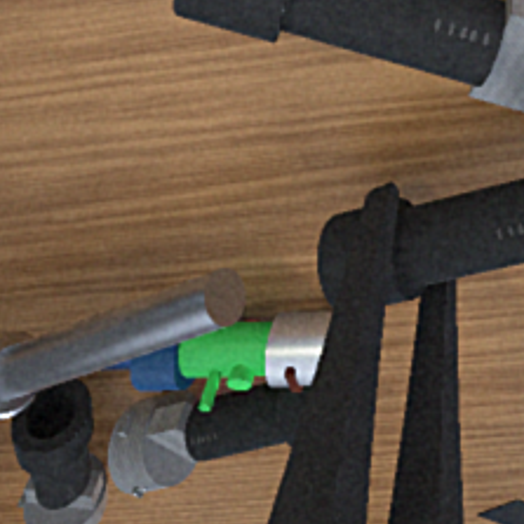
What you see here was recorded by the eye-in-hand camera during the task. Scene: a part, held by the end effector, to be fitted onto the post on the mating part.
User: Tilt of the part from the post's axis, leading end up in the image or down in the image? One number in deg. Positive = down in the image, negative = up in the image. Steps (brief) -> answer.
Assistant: Leading end at (342, 262)
30 mm back along its center line: (496, 226)
If it were straight, that would be at (485, 212)
The difference has a component of 17.1 px down in the image
At about 6.42 px/mm, that's 17.1 / 6.42 = 2.7 mm
Its back end leans asin(2.7 / 30) = 5° that way, so its leading end points up in the image
Final answer: -5

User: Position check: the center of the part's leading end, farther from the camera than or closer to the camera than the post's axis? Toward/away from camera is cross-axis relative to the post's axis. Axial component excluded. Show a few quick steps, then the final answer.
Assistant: Leading end at (342, 262), post at (225, 296)
Gap along the axis ≈ 23.0 mm
Pushed straight on, it lands at (245, 296)
Its miss has a component of 19.6 px farther from the camera
Scale that way ≈ 4.25 px/mm
Offset = 19.6 / 4.25 = 4.6 mm
Final answer: farther
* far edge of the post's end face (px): (245, 289)
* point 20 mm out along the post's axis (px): (311, 266)
